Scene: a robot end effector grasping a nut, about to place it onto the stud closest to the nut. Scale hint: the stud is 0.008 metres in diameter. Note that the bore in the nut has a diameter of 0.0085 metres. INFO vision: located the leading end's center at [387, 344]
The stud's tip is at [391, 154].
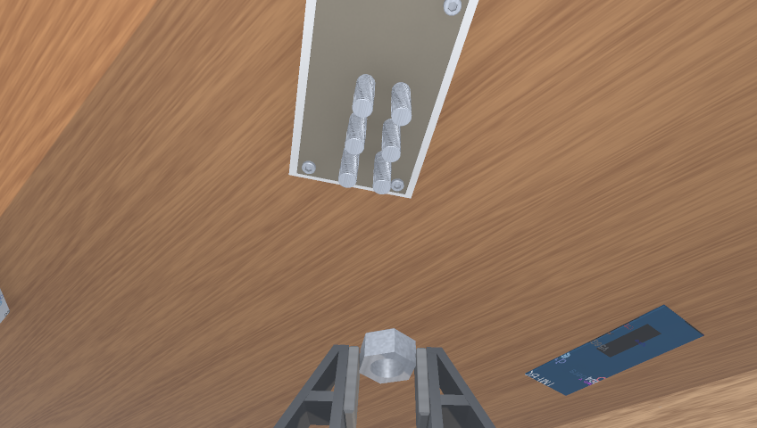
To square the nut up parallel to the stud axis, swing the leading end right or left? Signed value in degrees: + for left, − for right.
0
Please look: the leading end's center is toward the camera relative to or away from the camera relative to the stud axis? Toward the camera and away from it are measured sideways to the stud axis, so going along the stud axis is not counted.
away
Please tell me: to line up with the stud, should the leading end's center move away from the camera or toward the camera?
toward
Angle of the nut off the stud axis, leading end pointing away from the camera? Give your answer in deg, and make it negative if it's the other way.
1
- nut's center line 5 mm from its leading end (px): [387, 361]
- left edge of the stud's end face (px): [381, 154]
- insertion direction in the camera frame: [0.03, -0.64, 0.76]
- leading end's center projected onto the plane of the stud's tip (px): [390, 163]
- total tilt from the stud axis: 1 deg
